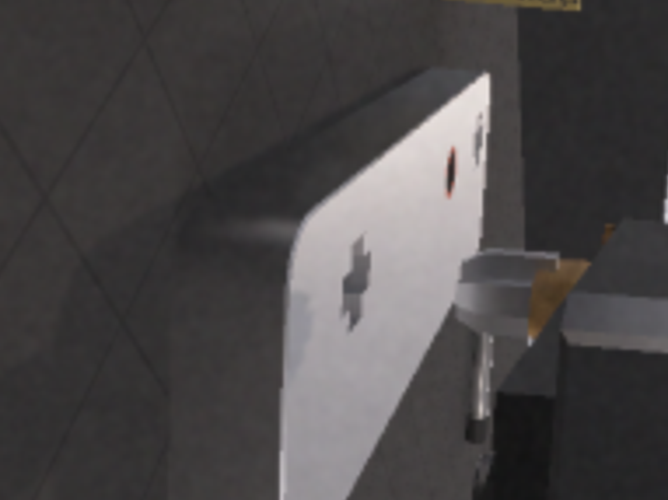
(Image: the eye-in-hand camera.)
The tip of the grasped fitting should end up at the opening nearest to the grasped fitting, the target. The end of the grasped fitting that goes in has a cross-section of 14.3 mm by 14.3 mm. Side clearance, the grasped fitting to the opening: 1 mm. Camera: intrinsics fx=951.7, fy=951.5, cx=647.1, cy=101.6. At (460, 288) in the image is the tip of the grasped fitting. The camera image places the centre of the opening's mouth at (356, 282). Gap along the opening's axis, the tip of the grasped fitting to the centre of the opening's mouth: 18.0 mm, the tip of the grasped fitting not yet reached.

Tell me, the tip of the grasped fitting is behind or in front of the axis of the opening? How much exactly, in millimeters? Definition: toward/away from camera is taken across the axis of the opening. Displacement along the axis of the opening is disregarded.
Can't tell exactly from this view: probably between 3 mm in front and 8 mm behind. A closer look or another angle would help.
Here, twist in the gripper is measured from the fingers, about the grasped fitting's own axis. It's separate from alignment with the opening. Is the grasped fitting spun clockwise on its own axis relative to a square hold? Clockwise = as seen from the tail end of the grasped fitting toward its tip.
Yes
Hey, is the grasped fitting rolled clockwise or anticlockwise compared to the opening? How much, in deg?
9.2° clockwise
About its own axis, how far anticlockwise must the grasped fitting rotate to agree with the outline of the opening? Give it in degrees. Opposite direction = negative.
+9.2
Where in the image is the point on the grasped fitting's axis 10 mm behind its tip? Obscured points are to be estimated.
(516, 292)
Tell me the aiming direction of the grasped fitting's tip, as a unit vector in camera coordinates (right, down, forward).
[-1.00, -0.09, -0.01]
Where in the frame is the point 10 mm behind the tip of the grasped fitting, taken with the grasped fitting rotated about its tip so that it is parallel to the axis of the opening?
(516, 292)
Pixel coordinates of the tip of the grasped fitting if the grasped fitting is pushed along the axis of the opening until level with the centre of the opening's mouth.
(359, 279)
